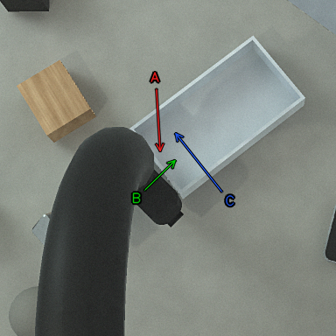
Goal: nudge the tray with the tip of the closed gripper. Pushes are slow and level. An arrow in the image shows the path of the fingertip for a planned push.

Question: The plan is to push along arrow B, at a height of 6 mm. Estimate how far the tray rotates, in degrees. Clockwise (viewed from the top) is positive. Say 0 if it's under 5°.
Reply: 0
